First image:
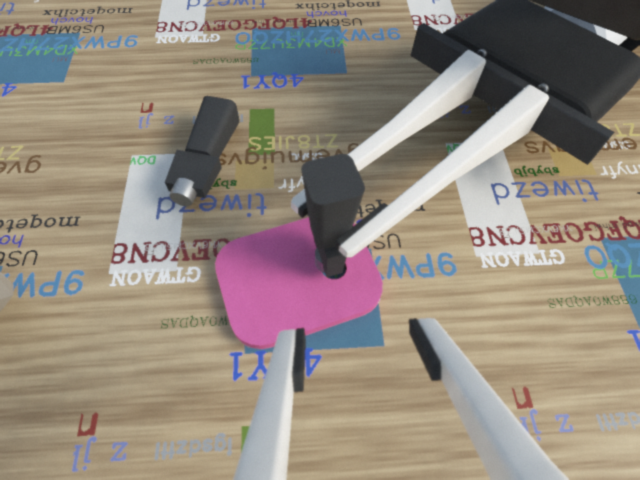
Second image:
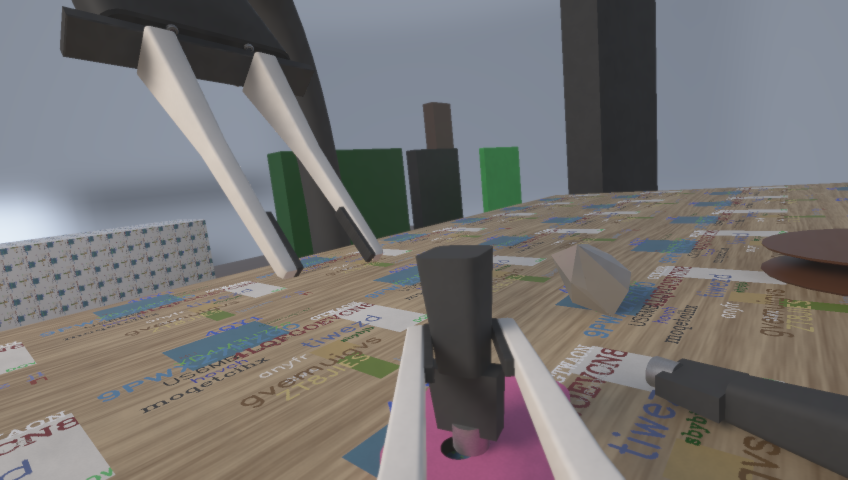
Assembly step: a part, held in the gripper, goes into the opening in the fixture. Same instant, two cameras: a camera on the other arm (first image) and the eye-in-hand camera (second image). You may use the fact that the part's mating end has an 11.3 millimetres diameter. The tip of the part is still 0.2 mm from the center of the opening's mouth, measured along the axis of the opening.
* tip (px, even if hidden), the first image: (327, 262)
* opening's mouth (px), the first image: (333, 267)
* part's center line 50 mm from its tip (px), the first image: (331, 197)
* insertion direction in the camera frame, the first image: [-0.01, 0.51, 0.86]
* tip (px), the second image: (471, 445)
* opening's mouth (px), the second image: (459, 447)
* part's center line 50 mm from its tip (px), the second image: (458, 287)
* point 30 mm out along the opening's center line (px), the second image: (450, 355)
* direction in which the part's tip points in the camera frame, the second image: [0.10, 0.98, 0.16]
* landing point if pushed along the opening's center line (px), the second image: (471, 445)
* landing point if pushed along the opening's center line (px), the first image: (327, 262)
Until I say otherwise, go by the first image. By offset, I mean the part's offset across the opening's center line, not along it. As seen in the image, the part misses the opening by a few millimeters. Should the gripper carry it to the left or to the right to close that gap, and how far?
To the right, 3.1 mm
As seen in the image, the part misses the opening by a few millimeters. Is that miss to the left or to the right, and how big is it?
To the left, 3.1 mm
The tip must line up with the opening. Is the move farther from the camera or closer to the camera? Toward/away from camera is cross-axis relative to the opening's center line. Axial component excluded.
closer
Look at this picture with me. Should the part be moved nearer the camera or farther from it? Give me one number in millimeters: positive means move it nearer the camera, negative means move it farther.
+2.4 mm
